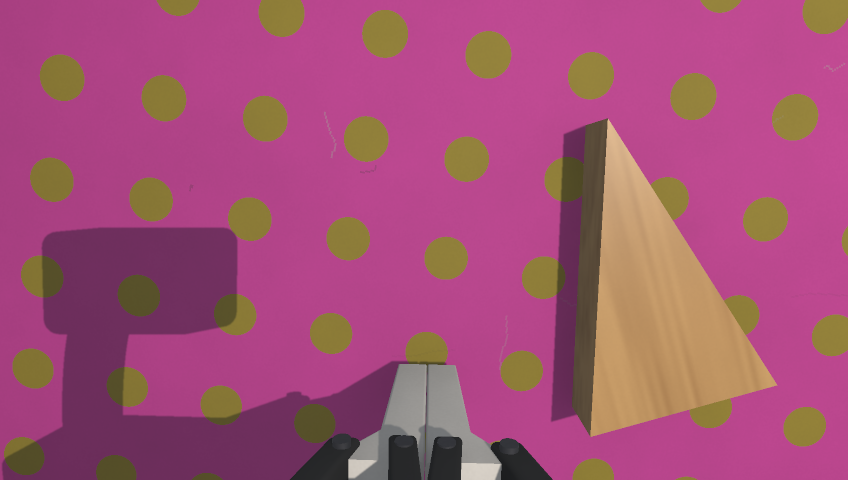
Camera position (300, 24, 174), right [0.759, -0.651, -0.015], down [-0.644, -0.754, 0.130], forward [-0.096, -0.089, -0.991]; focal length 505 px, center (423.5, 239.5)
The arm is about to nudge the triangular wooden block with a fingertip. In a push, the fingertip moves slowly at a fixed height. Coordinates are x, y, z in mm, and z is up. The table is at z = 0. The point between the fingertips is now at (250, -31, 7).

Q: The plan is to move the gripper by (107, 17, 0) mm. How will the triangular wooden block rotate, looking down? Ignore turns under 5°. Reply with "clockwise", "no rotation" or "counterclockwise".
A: clockwise
